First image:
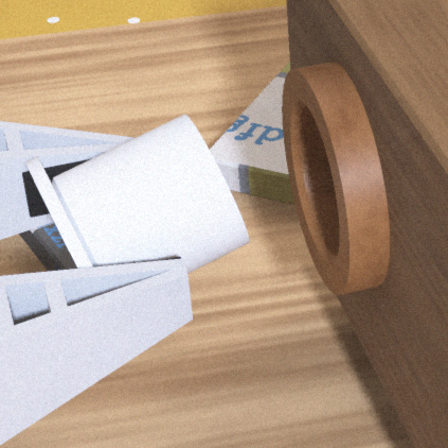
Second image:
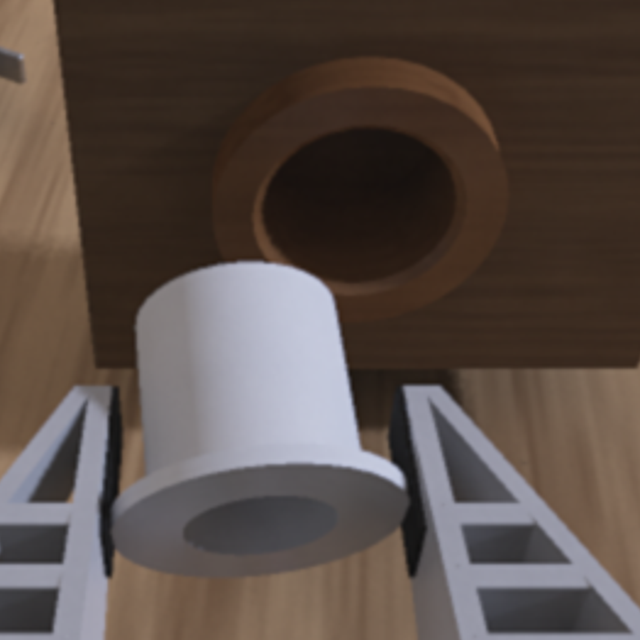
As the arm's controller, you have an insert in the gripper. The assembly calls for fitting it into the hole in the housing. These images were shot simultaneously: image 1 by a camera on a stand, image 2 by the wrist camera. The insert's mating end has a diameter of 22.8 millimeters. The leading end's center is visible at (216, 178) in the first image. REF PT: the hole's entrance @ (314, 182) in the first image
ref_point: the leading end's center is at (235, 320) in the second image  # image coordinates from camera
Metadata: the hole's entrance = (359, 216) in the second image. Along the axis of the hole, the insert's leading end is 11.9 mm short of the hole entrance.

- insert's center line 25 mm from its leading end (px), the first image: (71, 250)
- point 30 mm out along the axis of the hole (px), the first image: (116, 223)
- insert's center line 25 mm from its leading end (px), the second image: (260, 525)
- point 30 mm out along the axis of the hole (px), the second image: (388, 403)
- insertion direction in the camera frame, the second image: [0.00, -0.71, 0.70]
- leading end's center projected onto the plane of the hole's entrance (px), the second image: (234, 254)
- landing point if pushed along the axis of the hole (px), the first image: (288, 164)
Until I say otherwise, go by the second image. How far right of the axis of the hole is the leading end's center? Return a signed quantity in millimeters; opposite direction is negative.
-15.4
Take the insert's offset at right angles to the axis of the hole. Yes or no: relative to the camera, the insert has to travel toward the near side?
Yes
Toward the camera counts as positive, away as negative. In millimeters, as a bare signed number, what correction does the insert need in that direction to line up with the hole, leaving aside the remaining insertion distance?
4.0
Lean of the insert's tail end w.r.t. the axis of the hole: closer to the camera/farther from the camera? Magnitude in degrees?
farther, 15 degrees
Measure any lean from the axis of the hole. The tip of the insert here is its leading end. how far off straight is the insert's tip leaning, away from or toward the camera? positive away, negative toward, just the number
-15°
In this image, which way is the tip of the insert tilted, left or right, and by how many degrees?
Left, 4 degrees
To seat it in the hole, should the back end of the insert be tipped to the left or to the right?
left
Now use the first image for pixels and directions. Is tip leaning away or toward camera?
toward
